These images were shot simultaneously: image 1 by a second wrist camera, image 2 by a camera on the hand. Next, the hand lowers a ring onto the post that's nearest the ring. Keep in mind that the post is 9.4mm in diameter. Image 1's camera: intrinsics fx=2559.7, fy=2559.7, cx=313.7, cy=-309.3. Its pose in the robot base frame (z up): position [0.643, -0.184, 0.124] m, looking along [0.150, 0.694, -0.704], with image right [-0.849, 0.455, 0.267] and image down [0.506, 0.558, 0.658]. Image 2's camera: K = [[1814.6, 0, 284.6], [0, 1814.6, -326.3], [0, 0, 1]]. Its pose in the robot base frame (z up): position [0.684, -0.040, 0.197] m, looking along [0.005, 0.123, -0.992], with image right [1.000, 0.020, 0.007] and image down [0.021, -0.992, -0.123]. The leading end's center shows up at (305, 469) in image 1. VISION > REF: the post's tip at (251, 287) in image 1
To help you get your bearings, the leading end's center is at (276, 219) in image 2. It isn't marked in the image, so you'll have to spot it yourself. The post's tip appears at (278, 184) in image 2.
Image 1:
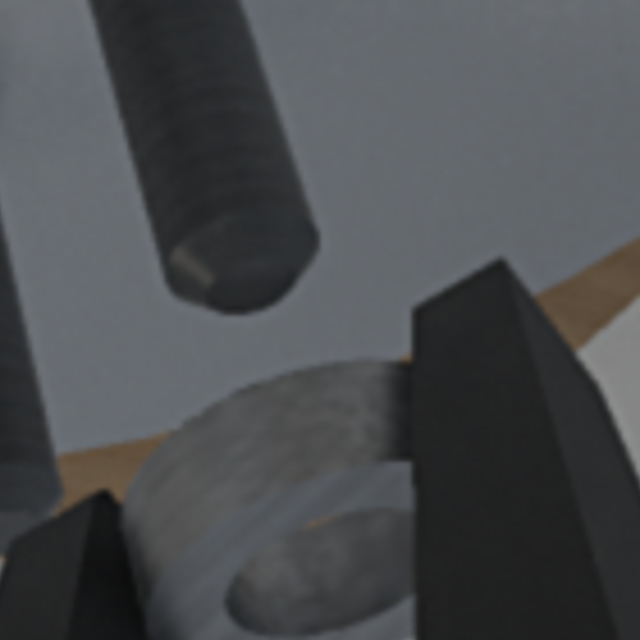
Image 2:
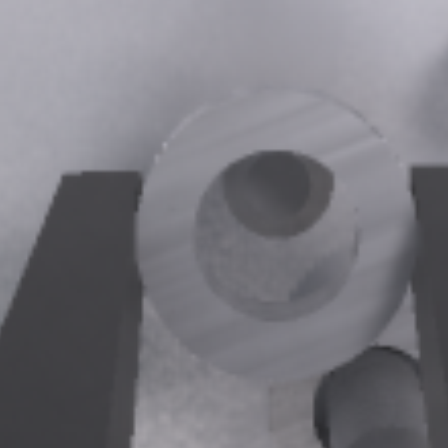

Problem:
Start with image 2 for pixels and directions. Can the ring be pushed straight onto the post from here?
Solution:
Yes. It's lined up and straight, so slide it straight on.
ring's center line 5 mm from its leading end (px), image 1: (330, 552)
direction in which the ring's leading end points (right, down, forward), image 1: [-0.27, -0.65, 0.71]
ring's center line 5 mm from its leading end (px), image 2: (276, 231)
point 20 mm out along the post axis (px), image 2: (279, 228)
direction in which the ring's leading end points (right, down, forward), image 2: [0.00, 0.12, 0.99]
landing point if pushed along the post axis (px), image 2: (276, 193)
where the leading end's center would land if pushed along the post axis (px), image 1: (248, 281)
